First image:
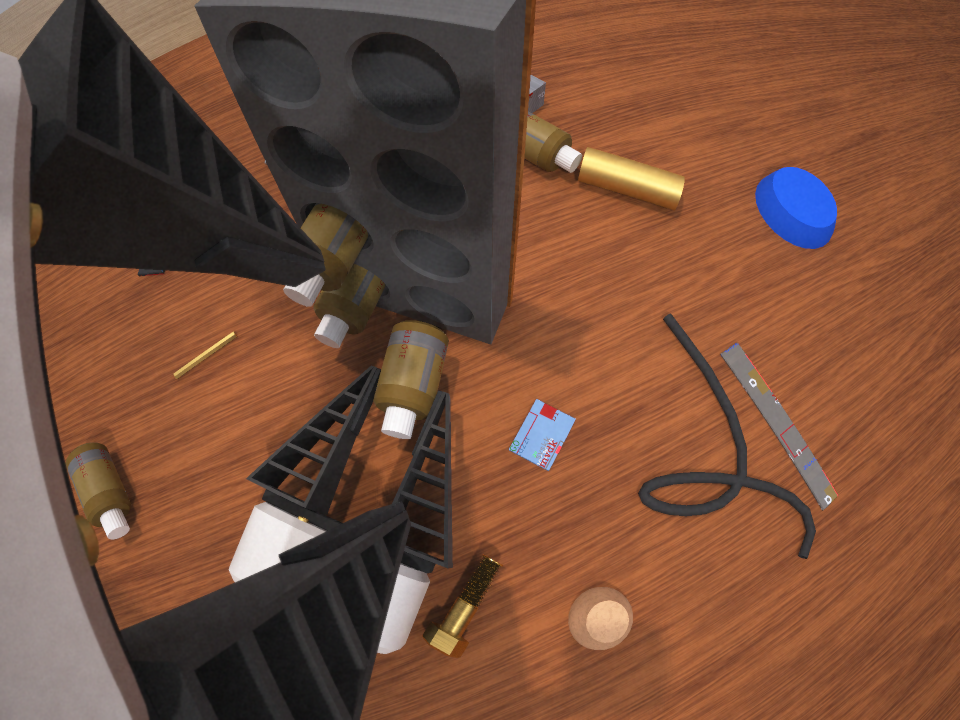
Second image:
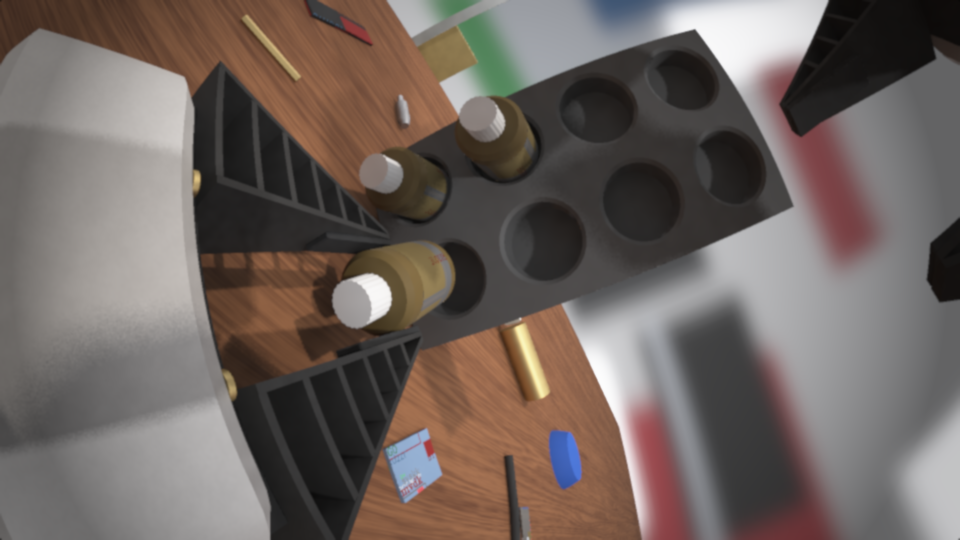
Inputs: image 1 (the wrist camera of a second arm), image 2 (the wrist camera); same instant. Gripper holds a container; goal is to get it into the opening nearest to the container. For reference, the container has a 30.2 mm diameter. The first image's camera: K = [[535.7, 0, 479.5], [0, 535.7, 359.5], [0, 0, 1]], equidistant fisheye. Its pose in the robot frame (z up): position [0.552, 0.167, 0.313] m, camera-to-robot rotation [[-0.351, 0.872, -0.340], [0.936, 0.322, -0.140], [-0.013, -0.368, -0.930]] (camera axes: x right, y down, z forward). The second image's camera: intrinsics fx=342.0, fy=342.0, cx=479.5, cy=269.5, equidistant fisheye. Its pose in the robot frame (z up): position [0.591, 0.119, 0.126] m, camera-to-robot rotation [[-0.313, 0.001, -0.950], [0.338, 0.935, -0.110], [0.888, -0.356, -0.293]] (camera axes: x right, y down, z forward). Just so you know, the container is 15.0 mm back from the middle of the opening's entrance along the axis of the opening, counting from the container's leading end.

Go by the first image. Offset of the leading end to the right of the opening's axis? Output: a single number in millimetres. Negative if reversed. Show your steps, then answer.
Leading end at (421, 331), opening at (439, 307)
Gap along the axis ≈ 15.0 mm
Pushed straight in, it lands at (432, 307)
Its miss has a component of 6.0 px to the left
Scale that way ≈ 1.88 px/mm
Offset = 6.0 / 1.88 = 3.2 mm
Answer: -3.2
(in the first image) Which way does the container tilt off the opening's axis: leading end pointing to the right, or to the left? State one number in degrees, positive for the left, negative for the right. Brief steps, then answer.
Leading end at (421, 331)
50 mm back along its center line: (398, 422)
If it were straight, that would be at (383, 418)
The difference has a component of 16.3 px to the right
At about 2.02 px/mm, that's 16.3 / 2.02 = 8.1 mm
Its rear end leans asin(8.1 / 50) = 9° that way, so its leading end points to the left
Answer: 9
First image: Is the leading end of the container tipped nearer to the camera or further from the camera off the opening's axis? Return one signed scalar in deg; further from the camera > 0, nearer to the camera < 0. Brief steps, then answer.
If it were straight, the container would be seen about 70° from end-on
It's seen about 67° from end-on
Its rear end leans 70 - 67 = 3° nearer to the camera, so its leading end points further from the camera
Answer: 3
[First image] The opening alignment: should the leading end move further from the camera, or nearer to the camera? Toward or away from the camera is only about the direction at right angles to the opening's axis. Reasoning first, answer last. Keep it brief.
The first image: leading end at (421, 331), opening at (439, 307)
The second image: leading end at (424, 273), opening at (447, 279)
Let g be the gap along the axis, d the offset away from the first image's camera, and s the offset to the right in the first image
s ≈ -3.2 mm
In the first image it looks 15.5 mm out along the axis: 0.92 g + 0.4 d = 15.5
In the second image it looks 10.0 mm out along the axis: 0.4 g + 0.92 d - 0.02 s = 10.0
Solving: g = 15.0 mm, d = 4.3 mm
Answer: Nearer
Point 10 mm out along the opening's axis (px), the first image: (432, 323)
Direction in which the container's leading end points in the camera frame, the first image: [0.19, -0.91, 0.36]
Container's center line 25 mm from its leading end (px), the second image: (398, 284)
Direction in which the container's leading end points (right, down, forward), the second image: [0.25, -0.16, 0.96]
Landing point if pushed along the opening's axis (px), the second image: (438, 273)
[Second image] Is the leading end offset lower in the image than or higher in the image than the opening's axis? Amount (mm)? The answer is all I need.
3.0 mm higher
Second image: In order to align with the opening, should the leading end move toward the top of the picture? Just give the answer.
No
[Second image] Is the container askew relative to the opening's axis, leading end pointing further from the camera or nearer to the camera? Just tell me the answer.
Further
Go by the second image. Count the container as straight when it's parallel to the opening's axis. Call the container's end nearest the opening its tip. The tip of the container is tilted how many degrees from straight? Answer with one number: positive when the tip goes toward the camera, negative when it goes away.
-3°
